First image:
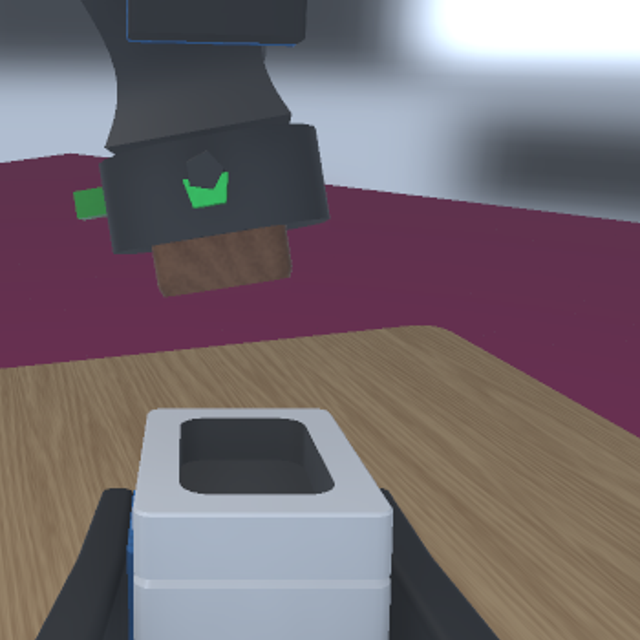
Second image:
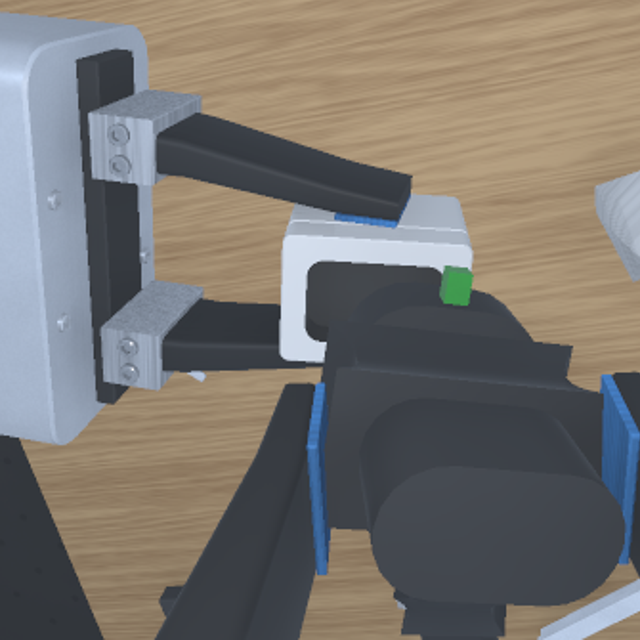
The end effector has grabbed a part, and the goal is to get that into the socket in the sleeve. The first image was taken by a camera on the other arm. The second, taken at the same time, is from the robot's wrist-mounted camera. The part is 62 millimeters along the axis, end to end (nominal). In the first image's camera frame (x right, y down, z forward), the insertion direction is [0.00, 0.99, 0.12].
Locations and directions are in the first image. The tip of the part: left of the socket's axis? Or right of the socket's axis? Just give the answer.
Left
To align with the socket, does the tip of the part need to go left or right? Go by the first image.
Right
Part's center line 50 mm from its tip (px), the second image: (479, 485)
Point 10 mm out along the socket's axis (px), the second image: (373, 325)
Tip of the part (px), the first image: (229, 284)
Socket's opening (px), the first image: (248, 450)
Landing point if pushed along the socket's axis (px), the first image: (228, 429)
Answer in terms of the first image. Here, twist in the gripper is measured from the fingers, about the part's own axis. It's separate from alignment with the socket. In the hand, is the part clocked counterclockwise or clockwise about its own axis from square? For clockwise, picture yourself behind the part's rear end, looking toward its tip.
Clockwise
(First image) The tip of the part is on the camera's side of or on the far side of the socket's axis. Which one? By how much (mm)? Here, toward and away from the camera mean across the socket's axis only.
Far side, 10.0 mm
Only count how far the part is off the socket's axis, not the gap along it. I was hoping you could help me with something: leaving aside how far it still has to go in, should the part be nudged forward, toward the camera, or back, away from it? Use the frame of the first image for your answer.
forward
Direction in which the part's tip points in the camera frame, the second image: [-0.14, -0.17, 0.98]
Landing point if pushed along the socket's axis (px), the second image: (417, 297)
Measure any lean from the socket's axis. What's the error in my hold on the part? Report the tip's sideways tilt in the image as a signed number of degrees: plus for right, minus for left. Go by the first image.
10°
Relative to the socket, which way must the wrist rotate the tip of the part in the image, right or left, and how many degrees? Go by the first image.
Left, 10 degrees
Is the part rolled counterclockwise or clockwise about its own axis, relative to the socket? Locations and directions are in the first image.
Clockwise
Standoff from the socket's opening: 25.2 mm
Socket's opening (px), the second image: (374, 304)
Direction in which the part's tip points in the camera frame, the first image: [0.16, 0.99, 0.01]
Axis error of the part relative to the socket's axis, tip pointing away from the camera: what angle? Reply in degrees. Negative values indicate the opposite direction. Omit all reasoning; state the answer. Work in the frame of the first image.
-6
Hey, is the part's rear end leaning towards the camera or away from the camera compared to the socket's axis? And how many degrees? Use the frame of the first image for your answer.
Away, 6°
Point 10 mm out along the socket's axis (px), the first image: (249, 389)
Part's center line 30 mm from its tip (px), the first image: (201, 107)
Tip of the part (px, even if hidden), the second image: (422, 353)
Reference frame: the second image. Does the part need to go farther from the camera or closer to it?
Farther from the camera, by 1.5 mm.
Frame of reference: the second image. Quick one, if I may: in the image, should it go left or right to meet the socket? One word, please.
left
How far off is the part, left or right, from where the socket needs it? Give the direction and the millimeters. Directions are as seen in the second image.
10.4 mm right
